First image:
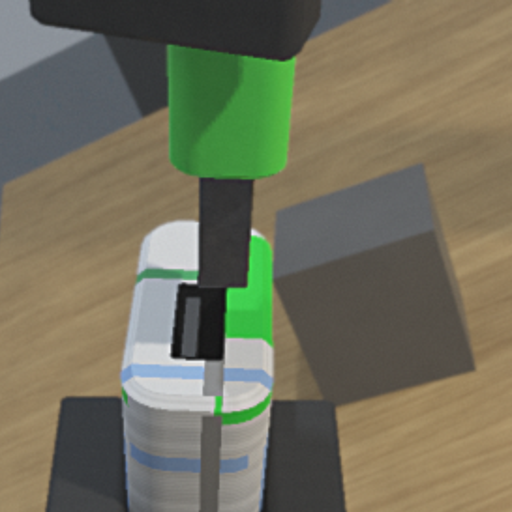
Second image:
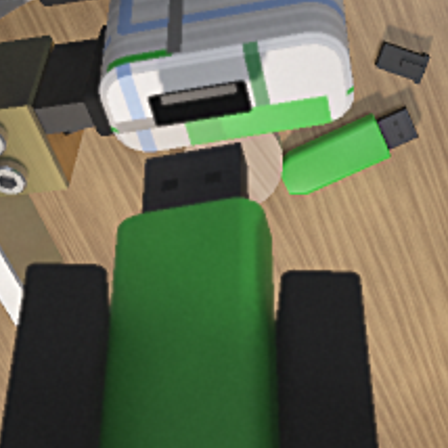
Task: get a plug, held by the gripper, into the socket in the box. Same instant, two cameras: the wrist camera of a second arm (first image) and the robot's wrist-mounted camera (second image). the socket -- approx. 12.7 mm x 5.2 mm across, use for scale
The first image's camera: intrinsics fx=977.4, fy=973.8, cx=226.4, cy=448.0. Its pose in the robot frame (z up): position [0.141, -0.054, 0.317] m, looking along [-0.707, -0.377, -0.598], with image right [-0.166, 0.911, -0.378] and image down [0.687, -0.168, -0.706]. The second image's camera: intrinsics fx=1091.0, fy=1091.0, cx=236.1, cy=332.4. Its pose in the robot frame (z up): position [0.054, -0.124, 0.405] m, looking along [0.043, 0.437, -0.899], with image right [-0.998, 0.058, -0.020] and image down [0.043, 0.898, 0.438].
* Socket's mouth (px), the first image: (199,320)
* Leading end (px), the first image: (223,251)
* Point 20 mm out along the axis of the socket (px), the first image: (203,131)
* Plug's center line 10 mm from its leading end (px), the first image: (227,152)
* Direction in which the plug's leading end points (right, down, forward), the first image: [-0.04, 0.71, 0.70]
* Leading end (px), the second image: (196,162)
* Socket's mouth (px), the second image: (200,103)
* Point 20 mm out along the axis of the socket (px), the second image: (197,215)
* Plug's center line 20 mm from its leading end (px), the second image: (193,284)
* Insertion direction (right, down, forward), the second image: [-0.01, -0.77, 0.63]
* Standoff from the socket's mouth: 8.6 mm
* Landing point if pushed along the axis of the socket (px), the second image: (198,117)
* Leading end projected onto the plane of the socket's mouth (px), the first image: (220,325)
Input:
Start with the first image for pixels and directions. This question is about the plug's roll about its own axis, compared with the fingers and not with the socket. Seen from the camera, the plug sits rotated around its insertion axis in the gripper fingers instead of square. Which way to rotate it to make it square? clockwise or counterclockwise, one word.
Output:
clockwise
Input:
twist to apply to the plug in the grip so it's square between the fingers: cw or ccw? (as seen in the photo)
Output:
cw
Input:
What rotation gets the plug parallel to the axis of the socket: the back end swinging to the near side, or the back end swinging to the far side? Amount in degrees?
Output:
0°
